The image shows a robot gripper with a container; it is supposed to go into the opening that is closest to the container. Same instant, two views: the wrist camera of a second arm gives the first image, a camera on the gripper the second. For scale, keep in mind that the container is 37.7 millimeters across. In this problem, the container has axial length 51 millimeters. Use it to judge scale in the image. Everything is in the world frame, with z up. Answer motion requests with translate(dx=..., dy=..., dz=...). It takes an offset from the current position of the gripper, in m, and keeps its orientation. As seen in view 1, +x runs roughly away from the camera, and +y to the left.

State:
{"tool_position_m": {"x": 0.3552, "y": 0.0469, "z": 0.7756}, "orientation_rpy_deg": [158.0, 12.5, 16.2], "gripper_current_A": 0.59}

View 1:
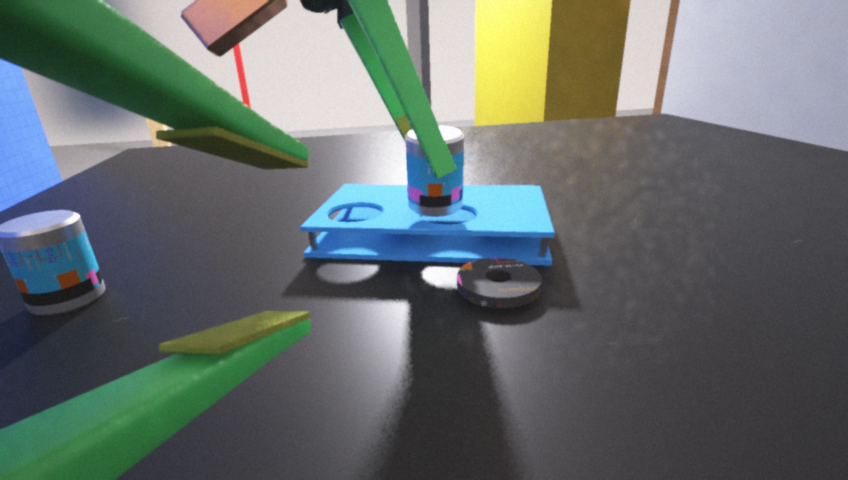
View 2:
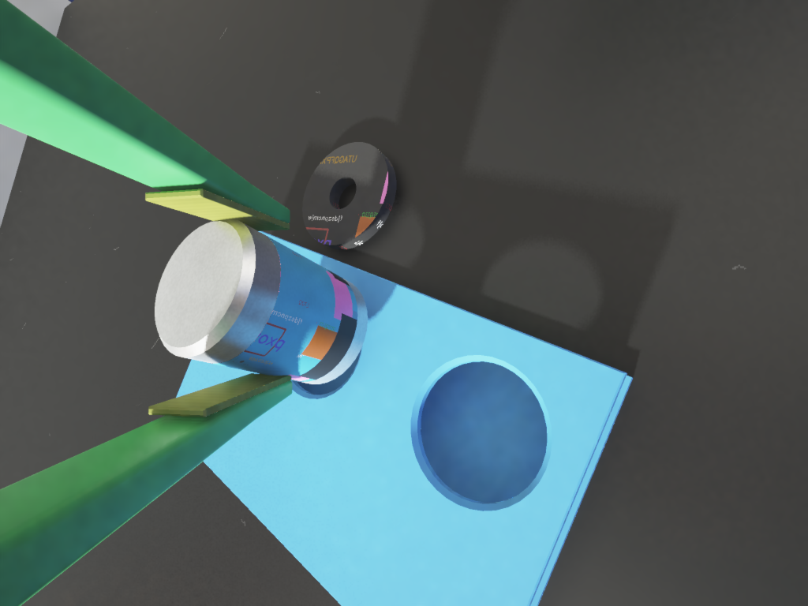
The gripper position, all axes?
{"x": 0.3552, "y": 0.0469, "z": 0.7756}
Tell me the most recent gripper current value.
0.59 A
